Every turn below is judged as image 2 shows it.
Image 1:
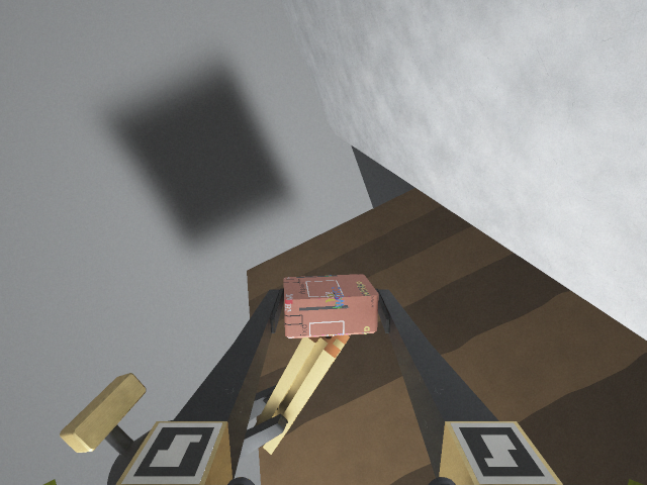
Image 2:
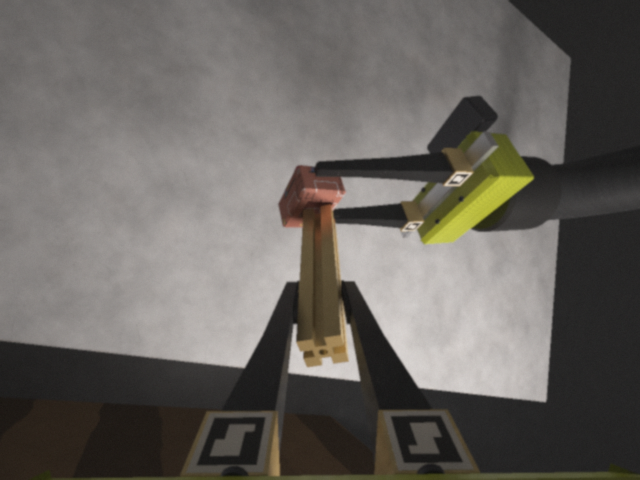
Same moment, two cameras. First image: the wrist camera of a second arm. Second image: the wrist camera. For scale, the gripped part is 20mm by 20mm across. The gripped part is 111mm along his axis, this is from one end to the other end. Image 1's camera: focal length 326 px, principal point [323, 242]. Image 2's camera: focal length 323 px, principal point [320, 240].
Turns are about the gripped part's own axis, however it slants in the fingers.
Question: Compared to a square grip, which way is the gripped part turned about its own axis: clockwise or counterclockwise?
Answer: counterclockwise
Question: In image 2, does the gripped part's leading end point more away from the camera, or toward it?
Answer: away
